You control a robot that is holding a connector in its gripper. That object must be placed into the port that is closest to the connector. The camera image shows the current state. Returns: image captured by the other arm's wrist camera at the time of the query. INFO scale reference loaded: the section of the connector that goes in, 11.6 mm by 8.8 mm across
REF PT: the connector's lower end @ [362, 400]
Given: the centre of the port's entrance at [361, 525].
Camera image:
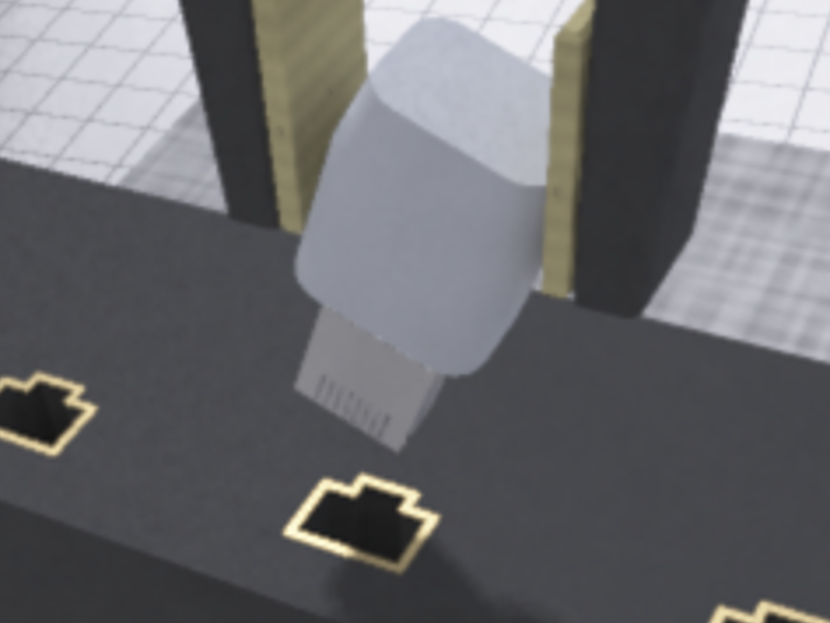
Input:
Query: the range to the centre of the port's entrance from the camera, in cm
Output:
14.5 cm
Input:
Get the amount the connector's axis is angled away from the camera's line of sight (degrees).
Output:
42°
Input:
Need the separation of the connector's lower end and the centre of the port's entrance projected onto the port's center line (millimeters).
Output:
14.7 mm
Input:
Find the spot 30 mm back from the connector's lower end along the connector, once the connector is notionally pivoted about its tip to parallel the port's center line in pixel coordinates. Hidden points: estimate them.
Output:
[336, 101]
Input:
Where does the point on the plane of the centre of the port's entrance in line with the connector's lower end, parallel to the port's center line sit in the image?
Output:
[371, 510]
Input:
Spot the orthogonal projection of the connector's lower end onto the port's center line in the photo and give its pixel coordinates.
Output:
[351, 415]
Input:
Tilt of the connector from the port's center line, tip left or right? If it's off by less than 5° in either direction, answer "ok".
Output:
Left
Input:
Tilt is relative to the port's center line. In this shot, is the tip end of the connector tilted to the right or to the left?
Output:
It's tilted to the left.
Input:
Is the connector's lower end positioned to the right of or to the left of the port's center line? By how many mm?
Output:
Right, 1.2 mm
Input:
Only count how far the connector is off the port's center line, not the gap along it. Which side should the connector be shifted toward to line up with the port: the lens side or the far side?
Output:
the lens side
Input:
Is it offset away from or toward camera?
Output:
Away
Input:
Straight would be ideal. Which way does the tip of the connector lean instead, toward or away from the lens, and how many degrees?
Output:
Away from the lens, 11°
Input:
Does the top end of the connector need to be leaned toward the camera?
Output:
No
